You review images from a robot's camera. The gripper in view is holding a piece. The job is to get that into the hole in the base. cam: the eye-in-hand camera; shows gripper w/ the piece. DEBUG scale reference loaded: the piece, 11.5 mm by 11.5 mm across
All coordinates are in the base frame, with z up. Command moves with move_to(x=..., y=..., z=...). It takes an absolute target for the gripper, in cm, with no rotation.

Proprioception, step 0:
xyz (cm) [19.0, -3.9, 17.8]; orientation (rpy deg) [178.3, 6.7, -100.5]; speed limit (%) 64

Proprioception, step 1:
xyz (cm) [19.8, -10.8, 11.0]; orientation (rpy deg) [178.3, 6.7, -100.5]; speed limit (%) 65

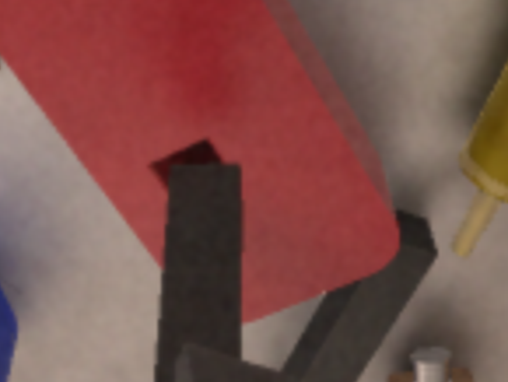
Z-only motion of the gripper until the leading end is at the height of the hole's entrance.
move_to(x=19.8, y=-10.8, z=9.5)
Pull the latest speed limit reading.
65%
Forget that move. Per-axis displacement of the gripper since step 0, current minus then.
[0.8, -6.9, -6.8]
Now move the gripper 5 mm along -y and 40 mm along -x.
move_to(x=15.8, y=-11.3, z=11.0)
